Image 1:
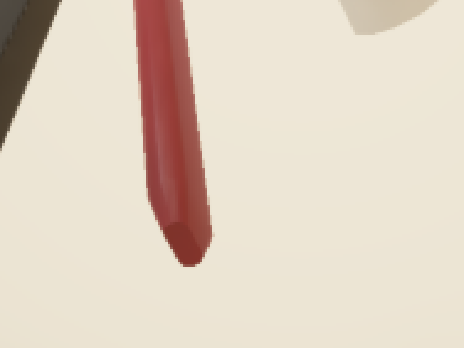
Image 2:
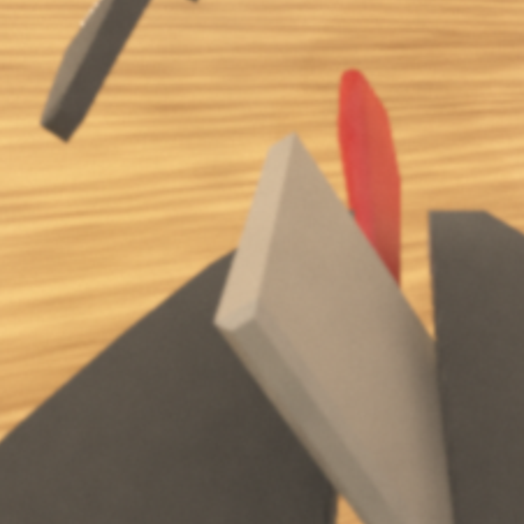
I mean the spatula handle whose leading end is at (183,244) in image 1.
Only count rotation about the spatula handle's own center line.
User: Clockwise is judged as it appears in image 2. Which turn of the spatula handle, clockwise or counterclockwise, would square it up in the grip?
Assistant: Clockwise
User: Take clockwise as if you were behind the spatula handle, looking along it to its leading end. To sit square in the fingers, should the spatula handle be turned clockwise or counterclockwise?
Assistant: Clockwise
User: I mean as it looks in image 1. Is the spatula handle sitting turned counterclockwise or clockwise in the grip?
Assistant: Clockwise
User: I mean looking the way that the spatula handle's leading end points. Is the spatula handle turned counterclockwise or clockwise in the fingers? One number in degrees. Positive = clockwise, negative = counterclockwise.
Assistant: -32
